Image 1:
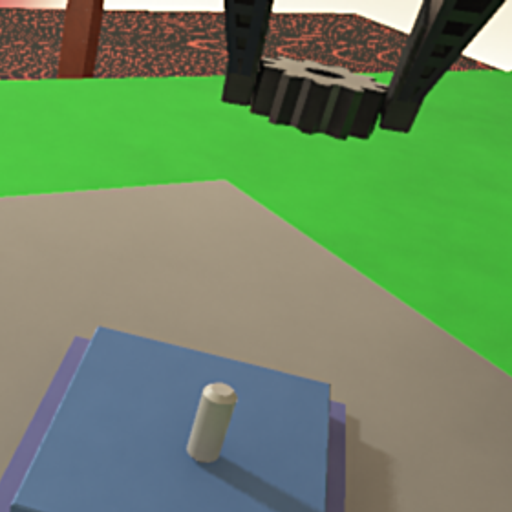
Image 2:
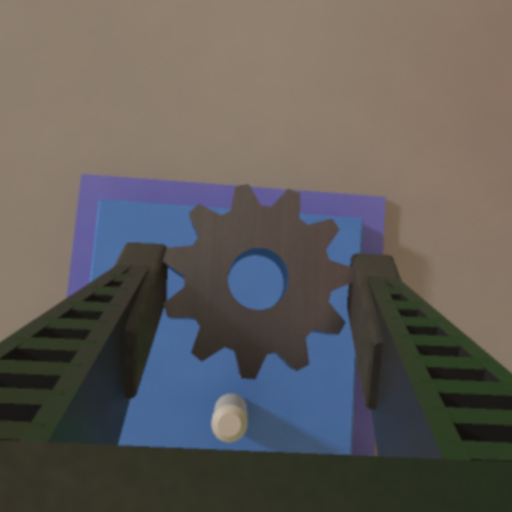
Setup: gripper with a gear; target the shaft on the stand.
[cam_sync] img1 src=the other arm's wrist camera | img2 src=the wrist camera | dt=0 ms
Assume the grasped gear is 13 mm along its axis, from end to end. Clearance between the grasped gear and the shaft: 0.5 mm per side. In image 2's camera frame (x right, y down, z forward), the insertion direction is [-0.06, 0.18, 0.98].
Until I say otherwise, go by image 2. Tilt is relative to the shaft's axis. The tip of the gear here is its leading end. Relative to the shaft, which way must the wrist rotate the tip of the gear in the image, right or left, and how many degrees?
Right, 2 degrees
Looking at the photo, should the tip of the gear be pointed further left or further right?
It should be pointed further right.
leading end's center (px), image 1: (309, 120)
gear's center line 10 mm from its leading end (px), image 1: (321, 83)
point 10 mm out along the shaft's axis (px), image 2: (228, 431)
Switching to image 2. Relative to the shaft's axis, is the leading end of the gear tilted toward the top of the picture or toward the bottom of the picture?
down
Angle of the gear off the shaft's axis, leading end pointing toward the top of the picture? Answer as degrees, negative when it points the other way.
-4
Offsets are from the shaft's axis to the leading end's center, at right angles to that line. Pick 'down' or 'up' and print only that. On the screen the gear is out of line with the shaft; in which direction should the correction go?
down
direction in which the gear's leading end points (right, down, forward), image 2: [-0.08, 0.25, 0.97]
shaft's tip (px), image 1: (221, 389)
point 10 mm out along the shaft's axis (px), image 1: (230, 360)
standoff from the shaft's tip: 68.4 mm
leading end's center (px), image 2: (255, 283)
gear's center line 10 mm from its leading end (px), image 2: (258, 279)
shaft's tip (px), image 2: (229, 424)
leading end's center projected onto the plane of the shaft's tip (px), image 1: (245, 329)
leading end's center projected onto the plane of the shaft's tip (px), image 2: (251, 283)
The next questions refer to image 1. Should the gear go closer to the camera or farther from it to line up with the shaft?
Closer
